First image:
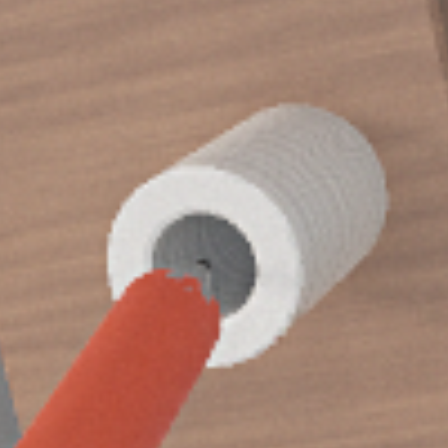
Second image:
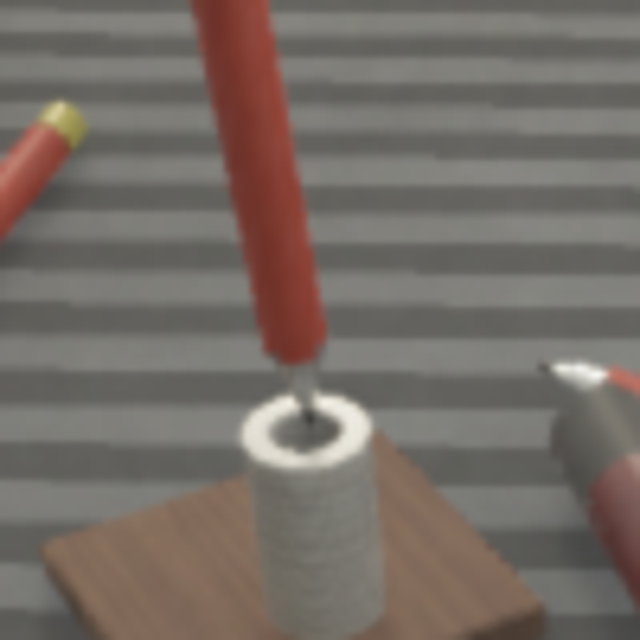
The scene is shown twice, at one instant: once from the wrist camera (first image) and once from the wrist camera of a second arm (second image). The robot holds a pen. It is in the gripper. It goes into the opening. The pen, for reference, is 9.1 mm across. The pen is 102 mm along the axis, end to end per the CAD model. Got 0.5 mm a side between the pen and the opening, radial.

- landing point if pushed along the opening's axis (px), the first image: [207, 261]
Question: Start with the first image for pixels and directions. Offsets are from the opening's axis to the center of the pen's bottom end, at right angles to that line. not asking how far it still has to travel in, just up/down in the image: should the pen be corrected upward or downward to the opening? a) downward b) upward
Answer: a
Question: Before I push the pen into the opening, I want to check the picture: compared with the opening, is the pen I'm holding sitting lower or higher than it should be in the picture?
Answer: higher
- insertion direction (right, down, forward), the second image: [0.00, 0.72, 0.70]
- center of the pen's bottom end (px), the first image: [204, 263]
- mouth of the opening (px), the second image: [305, 430]
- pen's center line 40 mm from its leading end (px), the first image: [101, 429]
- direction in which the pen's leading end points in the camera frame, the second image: [0.04, 0.62, 0.79]
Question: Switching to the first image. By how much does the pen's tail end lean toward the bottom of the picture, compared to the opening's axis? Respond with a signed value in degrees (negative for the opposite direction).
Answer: +4
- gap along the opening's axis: 1.1 mm
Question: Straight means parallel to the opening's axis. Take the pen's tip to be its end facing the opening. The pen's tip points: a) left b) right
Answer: a
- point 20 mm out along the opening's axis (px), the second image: [291, 309]
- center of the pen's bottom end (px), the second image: [311, 424]
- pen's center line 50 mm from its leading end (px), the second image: [253, 128]
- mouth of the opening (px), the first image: [201, 269]
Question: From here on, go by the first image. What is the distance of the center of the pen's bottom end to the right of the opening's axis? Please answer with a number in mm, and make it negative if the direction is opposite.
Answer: +0.5
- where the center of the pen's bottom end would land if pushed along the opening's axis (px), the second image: [311, 431]
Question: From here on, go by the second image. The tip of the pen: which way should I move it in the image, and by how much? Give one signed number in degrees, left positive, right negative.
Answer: 3°
